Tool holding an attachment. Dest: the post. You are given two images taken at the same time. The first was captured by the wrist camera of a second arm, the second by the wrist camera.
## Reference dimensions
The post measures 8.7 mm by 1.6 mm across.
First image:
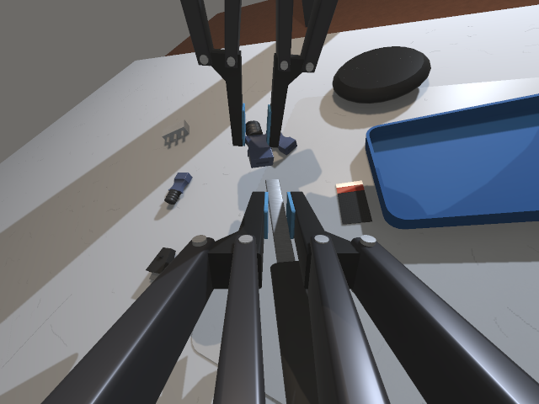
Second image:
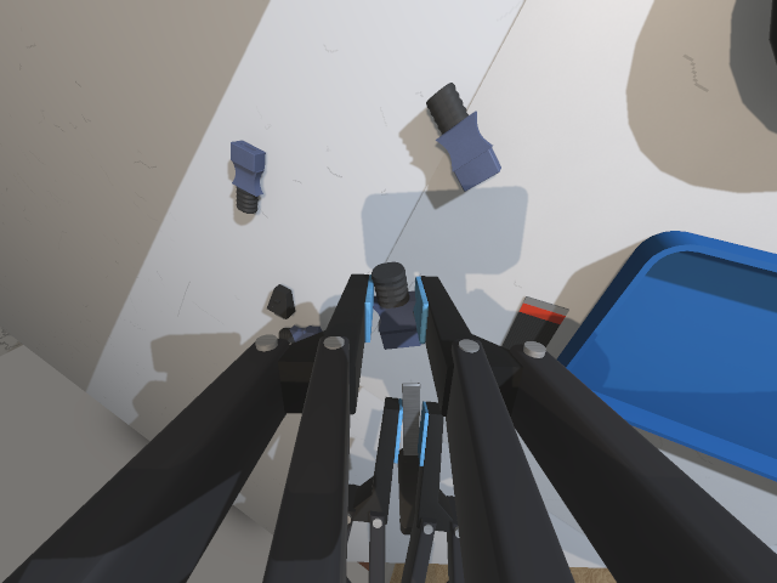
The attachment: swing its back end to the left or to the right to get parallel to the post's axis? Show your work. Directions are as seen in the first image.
Leading end at [262, 162]
30 mm back along its center line: [254, 133]
If it were straight, that would be at [259, 138]
The difference has a component of 3.7 px to the left
At about 1.25 px/mm, that's 3.7 / 1.25 = 3.0 mm
Its back end leans asin(3.0 / 30) = 6° that way, so its leading end points to the right
Final answer: right

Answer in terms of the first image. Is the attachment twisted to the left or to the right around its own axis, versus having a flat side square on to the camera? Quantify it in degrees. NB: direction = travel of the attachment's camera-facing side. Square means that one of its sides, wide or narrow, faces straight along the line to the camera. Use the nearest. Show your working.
Across its leading end, its midline runs from [251, 164] to [273, 161]
Square to the camera, that would run from [251, 166] to [273, 159]
So it's rolled about 13° to the right
Final answer: 13° right

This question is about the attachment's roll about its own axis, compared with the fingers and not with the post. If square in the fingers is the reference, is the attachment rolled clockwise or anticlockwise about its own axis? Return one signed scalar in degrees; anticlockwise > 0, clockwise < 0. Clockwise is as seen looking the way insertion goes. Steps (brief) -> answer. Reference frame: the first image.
Across its leading end, its midline runs from [251, 164] to [273, 161]
Square in the fingers, that would run from [251, 164] to [273, 161]
So it's rolled about 0°
Final answer: 0

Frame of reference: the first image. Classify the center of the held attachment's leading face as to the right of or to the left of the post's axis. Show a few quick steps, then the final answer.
Leading end at [262, 162], post at [271, 179]
Gap along the axis ≈ 22.4 mm
Pushed straight on, it lands at [265, 185]
Its miss has a component of 7.0 px to the left
Scale that way ≈ 1.56 px/mm
Offset = 7.0 / 1.56 = 4.5 mm
Final answer: left

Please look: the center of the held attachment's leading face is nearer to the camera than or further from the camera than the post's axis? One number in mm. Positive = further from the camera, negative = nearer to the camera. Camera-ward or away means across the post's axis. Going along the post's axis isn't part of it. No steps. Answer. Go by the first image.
4.0

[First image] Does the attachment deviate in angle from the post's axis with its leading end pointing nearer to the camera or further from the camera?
further

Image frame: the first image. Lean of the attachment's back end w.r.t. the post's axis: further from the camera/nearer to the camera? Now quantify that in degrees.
11° nearer
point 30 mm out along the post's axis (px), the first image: [266, 150]
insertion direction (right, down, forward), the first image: [0.11, 0.77, -0.63]
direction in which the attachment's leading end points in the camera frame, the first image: [0.23, 0.85, -0.47]
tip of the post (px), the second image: [411, 383]
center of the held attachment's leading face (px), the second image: [402, 340]
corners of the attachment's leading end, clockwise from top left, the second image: [384, 334], [419, 330], [421, 346], [384, 350]
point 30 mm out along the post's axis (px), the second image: [411, 332]
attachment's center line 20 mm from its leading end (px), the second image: [395, 307]
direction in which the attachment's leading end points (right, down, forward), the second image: [0.17, 0.76, 0.63]
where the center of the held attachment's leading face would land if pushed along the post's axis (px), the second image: [402, 376]

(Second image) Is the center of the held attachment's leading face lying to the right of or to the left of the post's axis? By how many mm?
3.9 mm left

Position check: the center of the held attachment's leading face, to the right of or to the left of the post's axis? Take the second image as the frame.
left
